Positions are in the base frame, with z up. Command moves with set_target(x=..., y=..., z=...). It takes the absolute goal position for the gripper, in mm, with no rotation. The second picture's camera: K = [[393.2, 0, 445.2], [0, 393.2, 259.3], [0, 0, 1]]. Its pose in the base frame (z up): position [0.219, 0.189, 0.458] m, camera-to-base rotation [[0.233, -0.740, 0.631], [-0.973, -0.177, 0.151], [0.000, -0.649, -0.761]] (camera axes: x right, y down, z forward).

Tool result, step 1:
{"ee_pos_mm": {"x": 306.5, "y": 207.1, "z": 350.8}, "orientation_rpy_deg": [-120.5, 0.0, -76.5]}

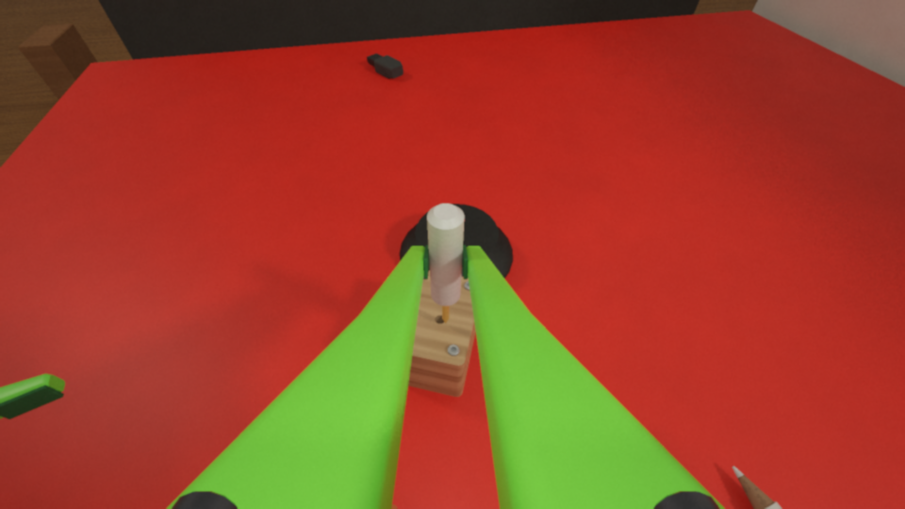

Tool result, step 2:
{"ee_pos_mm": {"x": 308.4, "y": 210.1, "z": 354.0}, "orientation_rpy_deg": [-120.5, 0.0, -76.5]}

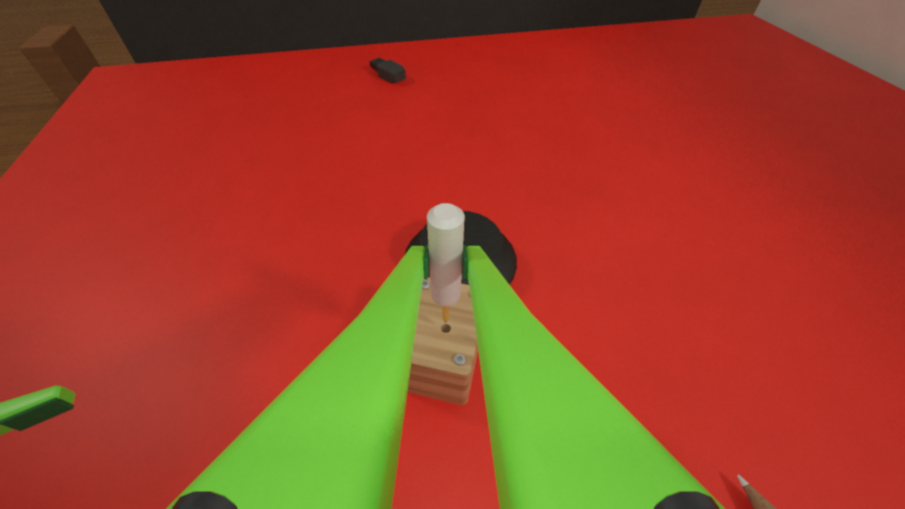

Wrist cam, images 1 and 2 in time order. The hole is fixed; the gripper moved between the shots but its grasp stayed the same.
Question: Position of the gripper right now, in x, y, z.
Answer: {"x": 308.4, "y": 210.1, "z": 354.0}
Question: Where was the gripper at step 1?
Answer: {"x": 306.5, "y": 207.1, "z": 350.8}
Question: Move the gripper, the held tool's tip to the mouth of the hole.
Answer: set_target(x=308.5, y=210.0, z=349.6)
